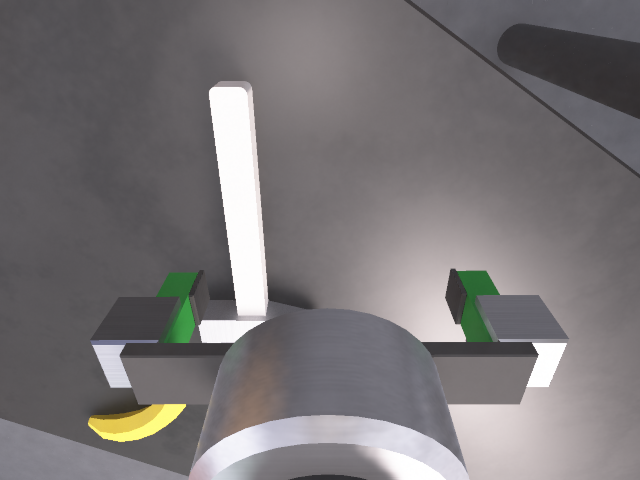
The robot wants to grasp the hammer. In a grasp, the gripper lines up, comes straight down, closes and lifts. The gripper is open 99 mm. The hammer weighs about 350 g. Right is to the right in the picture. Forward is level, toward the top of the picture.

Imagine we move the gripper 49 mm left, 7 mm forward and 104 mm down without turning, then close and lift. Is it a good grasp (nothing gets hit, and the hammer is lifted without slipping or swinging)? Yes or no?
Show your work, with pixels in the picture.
Open fingertips: [168, 172] and [326, 170]
Their height above the table: 15 mm
Way in: clear.
The fingers overlap it by 3 mm from their tips.
Width at the pads: 21 mm
Once gripped, the pads press on it head-on.
Weight: about 350 g
Center of mass: [249, 311], 118 mm horizontally from the middle of where it's gripped
That's more twist than the pads can resist.
Answer: No
